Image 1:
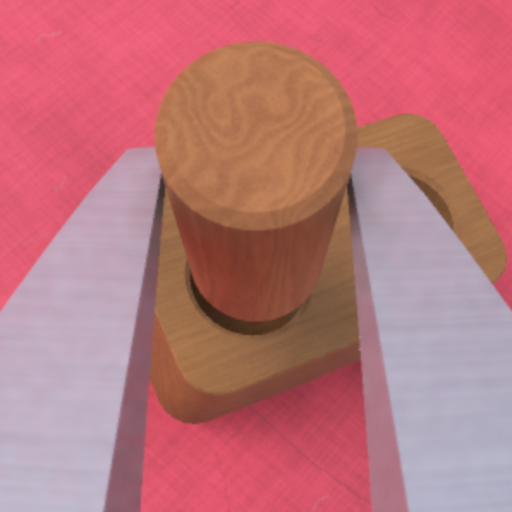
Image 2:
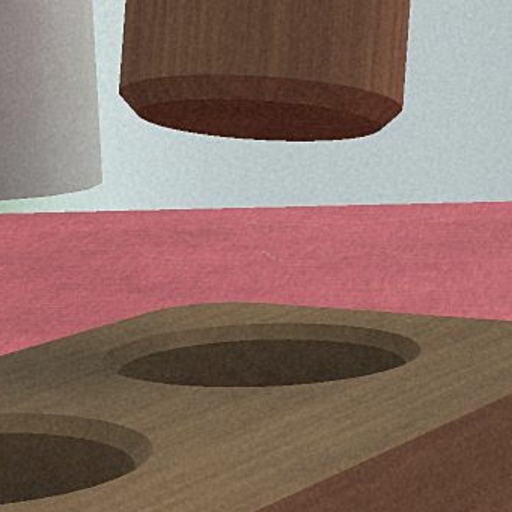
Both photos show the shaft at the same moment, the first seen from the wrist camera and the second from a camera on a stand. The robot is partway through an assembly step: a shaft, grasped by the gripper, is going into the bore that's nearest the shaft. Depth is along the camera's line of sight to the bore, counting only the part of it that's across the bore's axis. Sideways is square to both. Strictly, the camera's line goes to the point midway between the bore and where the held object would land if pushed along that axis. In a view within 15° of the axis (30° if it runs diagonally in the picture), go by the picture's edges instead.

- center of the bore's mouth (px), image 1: [249, 277]
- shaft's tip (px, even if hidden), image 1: [256, 258]
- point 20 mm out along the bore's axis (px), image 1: [269, 246]
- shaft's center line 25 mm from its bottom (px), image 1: [256, 228]
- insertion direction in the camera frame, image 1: [-0.22, 0.55, 0.81]
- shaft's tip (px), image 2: [258, 121]
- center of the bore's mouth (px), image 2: [260, 352]
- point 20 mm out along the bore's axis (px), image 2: [253, 157]
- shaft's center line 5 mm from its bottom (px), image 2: [261, 73]
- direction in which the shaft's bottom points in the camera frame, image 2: [-0.08, 1.00, -0.04]
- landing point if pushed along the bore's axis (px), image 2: [266, 341]
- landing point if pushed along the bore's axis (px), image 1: [234, 293]

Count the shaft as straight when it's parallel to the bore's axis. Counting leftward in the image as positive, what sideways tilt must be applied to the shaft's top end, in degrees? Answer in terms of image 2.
6.1°

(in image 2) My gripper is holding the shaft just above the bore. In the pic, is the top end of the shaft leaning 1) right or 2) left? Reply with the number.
1

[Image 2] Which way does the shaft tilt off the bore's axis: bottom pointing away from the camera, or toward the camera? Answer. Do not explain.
toward

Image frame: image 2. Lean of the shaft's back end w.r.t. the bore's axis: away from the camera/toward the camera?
away

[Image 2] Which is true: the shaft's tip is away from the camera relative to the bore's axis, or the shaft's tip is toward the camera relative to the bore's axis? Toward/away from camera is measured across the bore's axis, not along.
away

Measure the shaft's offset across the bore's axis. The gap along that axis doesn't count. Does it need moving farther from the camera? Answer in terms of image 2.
No.

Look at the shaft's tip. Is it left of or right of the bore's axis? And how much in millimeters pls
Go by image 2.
right, 1 mm

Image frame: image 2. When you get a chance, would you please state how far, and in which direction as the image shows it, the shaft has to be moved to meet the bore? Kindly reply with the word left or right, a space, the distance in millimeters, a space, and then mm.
left 1 mm

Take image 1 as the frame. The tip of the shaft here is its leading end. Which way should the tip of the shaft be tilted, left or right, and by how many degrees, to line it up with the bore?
Left, 7.0 degrees

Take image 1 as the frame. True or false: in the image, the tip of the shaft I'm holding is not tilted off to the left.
True
